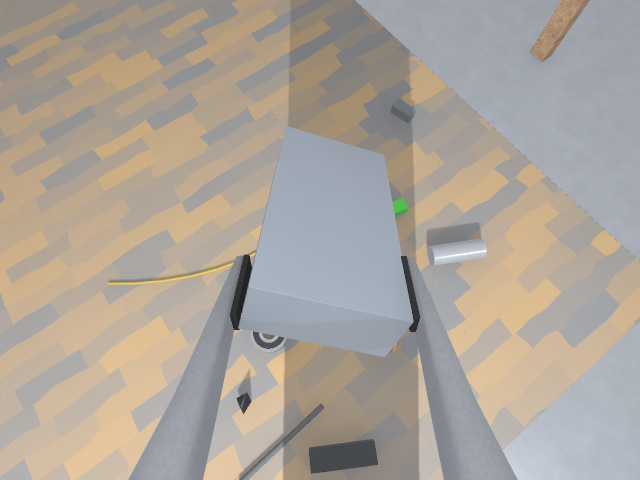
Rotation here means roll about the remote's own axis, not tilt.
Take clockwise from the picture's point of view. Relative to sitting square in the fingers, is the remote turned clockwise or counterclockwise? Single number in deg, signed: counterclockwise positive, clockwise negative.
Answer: -17
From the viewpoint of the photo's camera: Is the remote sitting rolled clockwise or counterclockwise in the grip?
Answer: clockwise
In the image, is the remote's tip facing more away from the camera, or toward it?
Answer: away
